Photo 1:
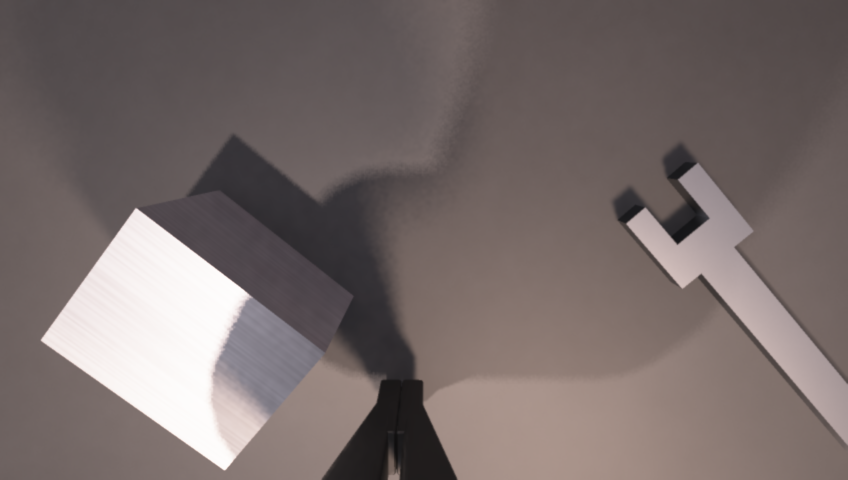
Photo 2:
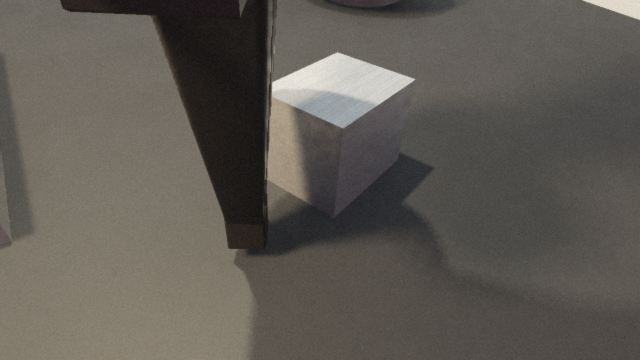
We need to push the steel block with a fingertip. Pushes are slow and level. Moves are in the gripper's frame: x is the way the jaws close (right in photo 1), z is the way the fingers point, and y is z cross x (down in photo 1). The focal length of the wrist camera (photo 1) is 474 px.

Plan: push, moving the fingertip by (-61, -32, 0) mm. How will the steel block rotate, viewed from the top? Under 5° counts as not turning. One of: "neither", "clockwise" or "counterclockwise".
clockwise

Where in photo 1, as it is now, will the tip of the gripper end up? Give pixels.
(235, 317)

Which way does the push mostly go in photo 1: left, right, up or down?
left

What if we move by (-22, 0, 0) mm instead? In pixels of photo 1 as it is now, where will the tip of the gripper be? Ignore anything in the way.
(343, 396)
